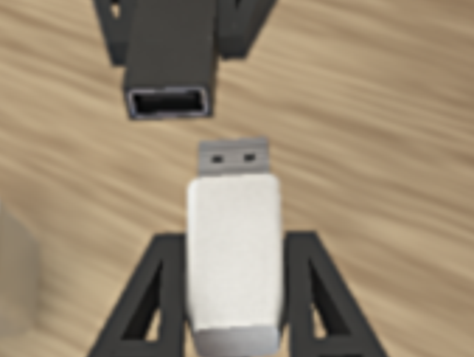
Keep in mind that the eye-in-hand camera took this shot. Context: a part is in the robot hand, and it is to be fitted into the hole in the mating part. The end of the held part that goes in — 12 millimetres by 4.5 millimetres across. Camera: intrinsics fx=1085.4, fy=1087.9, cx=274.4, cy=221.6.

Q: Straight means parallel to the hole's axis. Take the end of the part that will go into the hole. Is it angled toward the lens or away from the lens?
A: Away from the lens

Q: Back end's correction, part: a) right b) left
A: b

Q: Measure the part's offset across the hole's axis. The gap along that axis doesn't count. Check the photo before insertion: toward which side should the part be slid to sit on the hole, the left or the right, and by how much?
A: The left, 12 mm

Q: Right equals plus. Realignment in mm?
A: -12 mm
